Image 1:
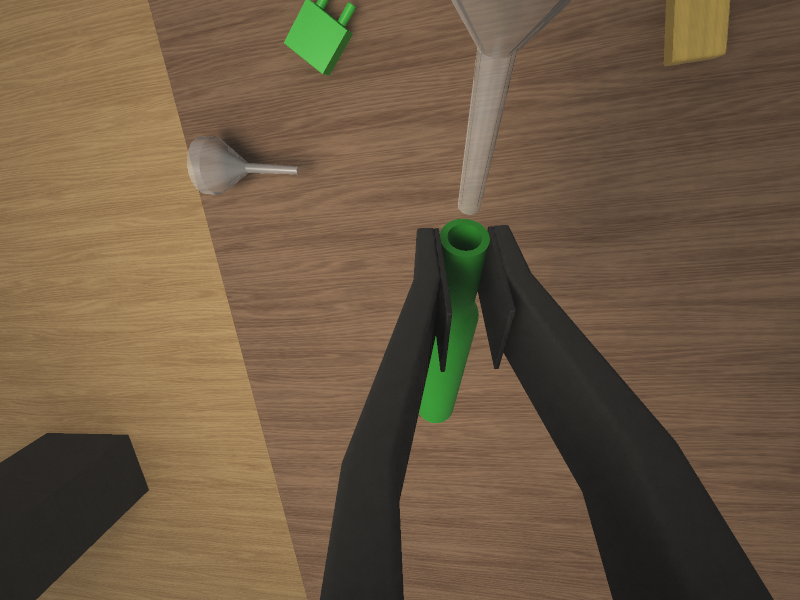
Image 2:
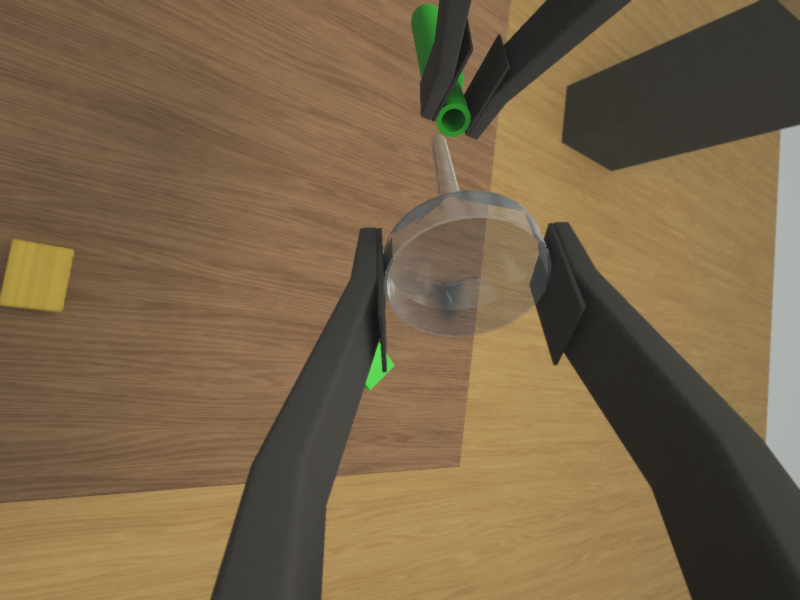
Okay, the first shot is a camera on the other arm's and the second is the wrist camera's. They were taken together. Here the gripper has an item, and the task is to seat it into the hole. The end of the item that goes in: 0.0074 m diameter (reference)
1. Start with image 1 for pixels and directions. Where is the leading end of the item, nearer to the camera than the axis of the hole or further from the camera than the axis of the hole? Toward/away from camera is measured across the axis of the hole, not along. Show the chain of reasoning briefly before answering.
Image 1: tip at (469, 206), hole at (464, 237)
Image 2: tip at (437, 141), hole at (453, 120)
Let g be the gap along the axis, d the offset away from image 1's camera, and s the offset to the right in image 1
s ≈ -0.2 mm
In image 1 it looks 8.0 mm out along the axis: 0.66 g + 0.75 d = 8.0
In image 2 it looks -7.6 mm across the axis (right is positive): -0.84 d - 0.54 s = -7.6
Solving: g = 1.7 mm, d = 9.2 mm
=> further
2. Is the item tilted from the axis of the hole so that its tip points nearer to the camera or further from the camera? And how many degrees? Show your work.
Tip at (469, 206)
30 mm back along its center line: (487, 101)
If it were straight, that would be at (487, 101)
The difference has a component of 0.4 px nearer to the camera
At about 2.92 px/mm, that's 0.4 / 2.92 = 0.1 mm
Its back end leans asin(0.1 / 30) = 0° that way
=> 0°
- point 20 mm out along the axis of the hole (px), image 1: (475, 175)
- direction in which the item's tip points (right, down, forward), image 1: [-0.02, 0.54, 0.84]
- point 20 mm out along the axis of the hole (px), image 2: (460, 147)
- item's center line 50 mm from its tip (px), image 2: (454, 221)
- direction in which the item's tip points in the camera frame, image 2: [-0.05, -0.72, 0.70]
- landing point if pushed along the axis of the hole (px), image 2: (437, 139)
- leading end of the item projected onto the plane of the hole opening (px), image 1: (468, 211)
